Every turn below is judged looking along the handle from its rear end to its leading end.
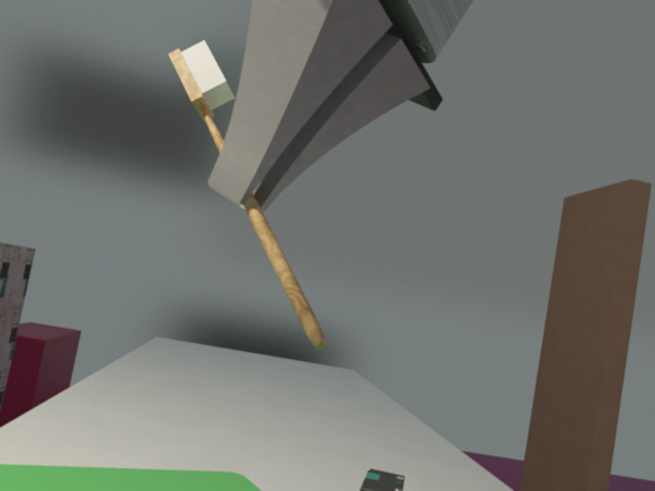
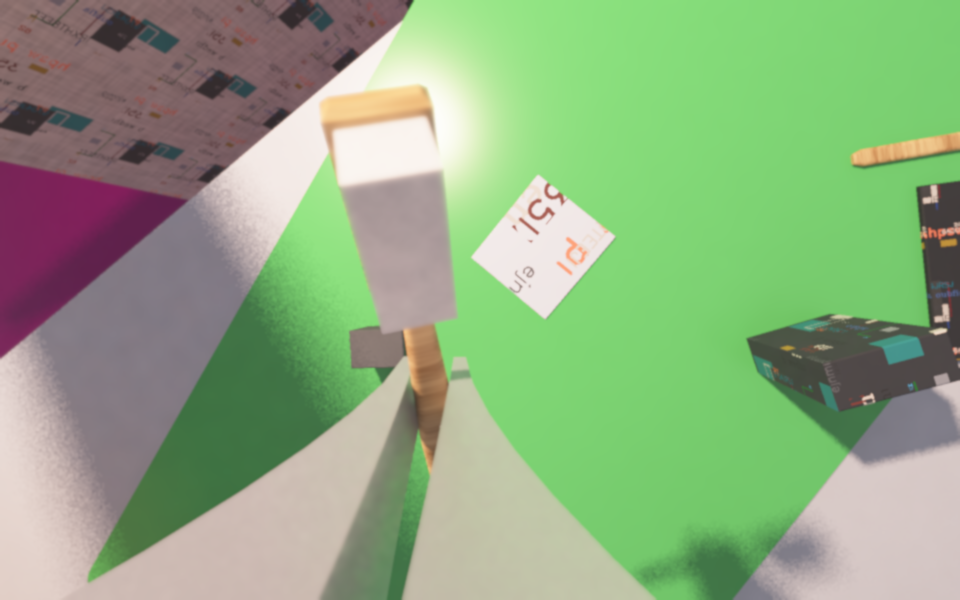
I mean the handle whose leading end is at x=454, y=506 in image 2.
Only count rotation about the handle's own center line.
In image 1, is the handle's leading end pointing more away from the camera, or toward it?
Toward
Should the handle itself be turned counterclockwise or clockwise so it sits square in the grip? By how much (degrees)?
15° clockwise
